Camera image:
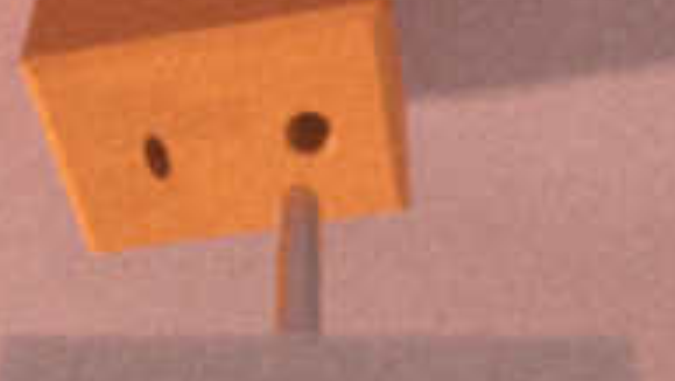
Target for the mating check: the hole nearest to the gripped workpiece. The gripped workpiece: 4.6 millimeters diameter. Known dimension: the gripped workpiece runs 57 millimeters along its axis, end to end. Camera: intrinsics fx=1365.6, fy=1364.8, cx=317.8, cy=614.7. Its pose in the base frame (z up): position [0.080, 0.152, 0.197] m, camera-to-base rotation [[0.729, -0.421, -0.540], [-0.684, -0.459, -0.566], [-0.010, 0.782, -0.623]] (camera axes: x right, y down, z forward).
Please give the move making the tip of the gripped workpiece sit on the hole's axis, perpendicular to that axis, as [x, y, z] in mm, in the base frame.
[-1.7, -3.0, 0.0]
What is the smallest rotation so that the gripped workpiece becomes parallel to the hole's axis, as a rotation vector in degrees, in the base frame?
[-2, 1, 0]
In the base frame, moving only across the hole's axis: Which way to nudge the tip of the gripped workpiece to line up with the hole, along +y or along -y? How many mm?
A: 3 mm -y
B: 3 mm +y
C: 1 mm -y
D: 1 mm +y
A
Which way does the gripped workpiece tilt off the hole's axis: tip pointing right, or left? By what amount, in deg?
1° left
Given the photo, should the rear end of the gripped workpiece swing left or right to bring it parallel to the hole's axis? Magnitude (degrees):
1° left
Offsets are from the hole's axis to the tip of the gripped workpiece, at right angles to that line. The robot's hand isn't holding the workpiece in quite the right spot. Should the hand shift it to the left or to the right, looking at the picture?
It should shift it to the right.
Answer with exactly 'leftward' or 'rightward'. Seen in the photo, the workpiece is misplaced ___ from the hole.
leftward
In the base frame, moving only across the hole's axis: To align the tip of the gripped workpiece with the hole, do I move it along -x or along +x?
-x
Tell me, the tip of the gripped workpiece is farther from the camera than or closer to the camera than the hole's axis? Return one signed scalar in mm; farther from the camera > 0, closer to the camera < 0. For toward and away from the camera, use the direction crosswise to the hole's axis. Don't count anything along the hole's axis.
-3
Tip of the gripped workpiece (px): (300,193)
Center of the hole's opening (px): (309,134)
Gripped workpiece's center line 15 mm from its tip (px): (299,286)
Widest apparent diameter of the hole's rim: 47 px
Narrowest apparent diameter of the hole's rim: 42 px
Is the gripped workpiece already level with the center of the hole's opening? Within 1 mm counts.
No
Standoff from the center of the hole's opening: 16 mm
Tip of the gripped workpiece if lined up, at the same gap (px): (307,220)
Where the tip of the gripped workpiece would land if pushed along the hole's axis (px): (302,108)
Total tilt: 2°
